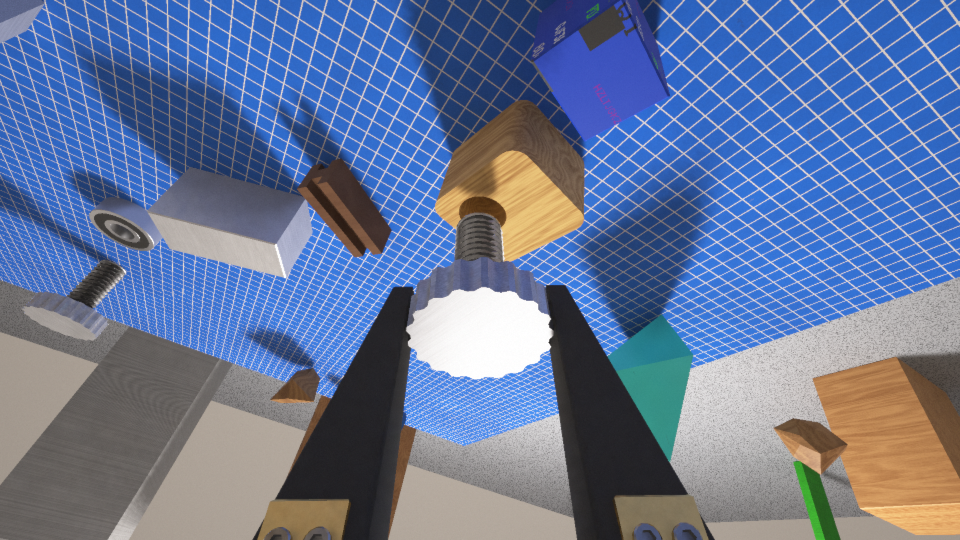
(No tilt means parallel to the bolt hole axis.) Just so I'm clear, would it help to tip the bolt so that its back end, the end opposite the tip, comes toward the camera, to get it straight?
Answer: No

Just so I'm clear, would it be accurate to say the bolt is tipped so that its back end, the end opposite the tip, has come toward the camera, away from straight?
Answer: Yes

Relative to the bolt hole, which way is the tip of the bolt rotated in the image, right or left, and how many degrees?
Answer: Left, 8.4 degrees

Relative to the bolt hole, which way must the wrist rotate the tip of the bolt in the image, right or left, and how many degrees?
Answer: Right, 8.4 degrees
